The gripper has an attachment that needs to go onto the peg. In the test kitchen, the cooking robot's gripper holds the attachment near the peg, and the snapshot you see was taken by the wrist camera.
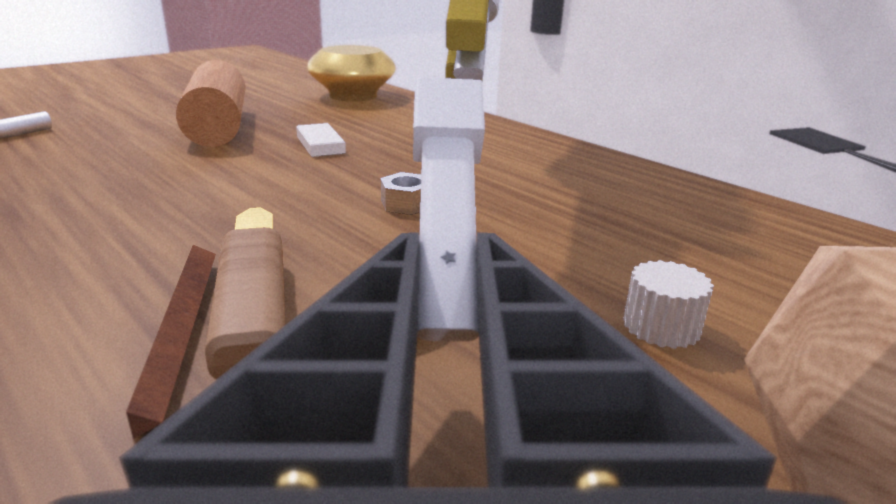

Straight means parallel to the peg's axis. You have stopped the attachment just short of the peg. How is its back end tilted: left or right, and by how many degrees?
Right, 6°

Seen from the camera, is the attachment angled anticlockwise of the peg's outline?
No

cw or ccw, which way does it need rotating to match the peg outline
ccw

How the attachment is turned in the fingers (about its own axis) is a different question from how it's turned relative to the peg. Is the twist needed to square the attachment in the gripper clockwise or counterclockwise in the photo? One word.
counterclockwise

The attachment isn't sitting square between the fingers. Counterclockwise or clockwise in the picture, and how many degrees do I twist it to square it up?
Counterclockwise, 3°

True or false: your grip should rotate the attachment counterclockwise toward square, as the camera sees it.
True

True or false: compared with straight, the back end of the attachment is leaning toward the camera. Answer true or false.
false

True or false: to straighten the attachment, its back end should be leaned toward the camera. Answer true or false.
true

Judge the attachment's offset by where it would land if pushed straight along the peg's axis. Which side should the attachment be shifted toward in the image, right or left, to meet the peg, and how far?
Right, 5.0 mm

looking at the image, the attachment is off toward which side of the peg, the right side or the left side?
the left side
